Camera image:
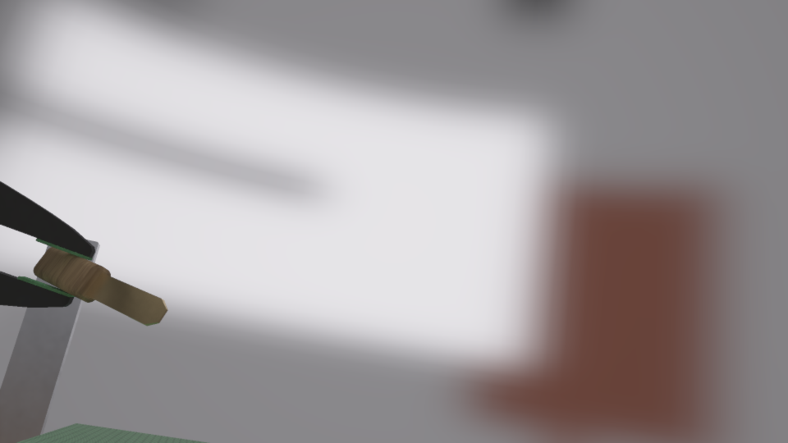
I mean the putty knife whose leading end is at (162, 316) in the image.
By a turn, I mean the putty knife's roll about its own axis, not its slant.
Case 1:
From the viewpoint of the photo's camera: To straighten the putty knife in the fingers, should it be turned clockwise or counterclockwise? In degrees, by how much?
counterclockwise, 13 degrees
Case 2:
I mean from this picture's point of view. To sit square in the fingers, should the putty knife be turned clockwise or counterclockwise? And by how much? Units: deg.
counterclockwise, 13 degrees
